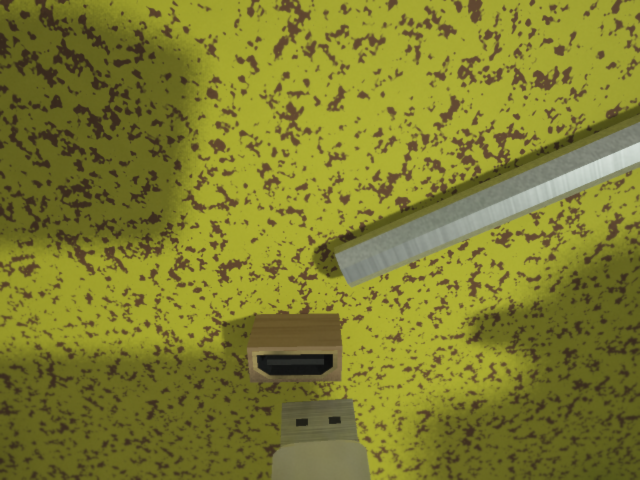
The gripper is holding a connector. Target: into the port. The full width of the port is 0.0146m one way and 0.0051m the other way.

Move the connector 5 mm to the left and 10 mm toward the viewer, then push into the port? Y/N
No. Tilt the connector's back end 3.1° to the left and 14.2° toward the viewer, pivoting on its leading end. Then make that move, and slide it straight in.
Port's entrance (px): (295, 364)
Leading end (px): (317, 405)
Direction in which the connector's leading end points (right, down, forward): [-0.07, -0.59, 0.80]
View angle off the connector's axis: 61.6°
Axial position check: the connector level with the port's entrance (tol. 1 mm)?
Yes
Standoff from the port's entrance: 1 mm
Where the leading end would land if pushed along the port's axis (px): (317, 402)
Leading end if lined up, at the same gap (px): (295, 367)
